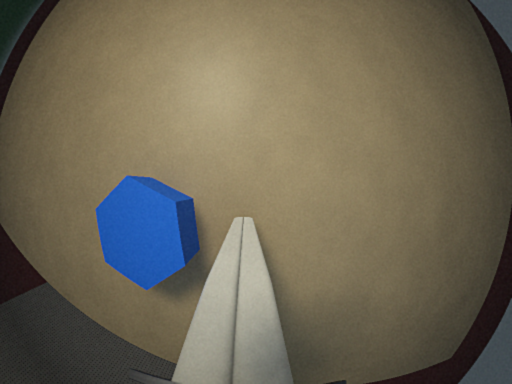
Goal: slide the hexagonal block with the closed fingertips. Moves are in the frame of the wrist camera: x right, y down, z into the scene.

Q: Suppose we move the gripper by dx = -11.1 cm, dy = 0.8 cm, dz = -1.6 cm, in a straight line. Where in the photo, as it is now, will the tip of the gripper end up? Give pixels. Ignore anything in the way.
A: [113, 226]

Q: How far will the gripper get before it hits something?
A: About 2.5 cm
